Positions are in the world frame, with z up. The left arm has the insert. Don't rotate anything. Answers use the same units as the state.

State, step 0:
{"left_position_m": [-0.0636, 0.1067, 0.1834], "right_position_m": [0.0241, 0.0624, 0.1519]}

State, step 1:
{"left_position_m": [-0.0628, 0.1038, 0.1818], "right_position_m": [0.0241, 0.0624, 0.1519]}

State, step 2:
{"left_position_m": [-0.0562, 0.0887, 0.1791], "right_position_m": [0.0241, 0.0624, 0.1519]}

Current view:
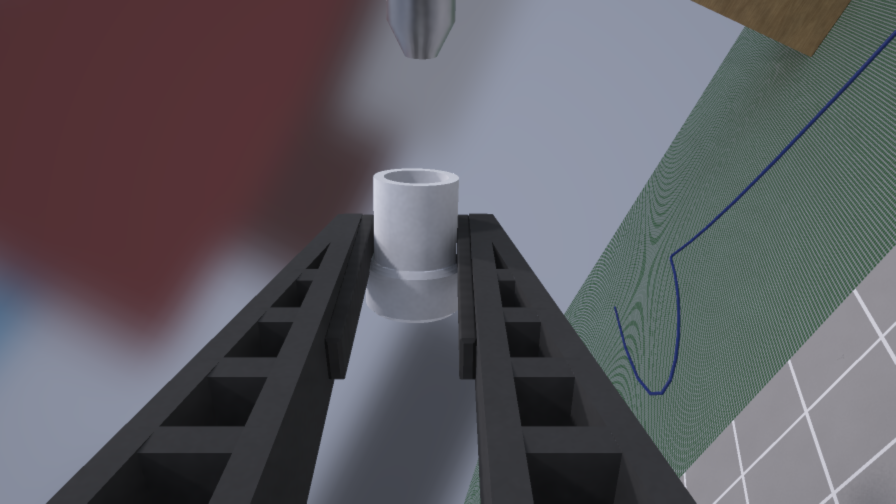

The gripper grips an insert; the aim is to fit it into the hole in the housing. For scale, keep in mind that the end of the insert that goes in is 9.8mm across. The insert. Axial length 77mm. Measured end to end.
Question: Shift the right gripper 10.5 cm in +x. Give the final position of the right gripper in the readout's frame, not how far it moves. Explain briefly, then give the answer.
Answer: Now at [0.0241, 0.0624, 0.1519]
Move by [0.1050, 0.0000, 0.0000]
x: 0.0241 + 0.1050 = 0.1291
y: 0.0624 + 0.0000 = 0.0624
z: 0.1519 + 0.0000 = 0.1519
So: [0.1291, 0.0624, 0.1519]
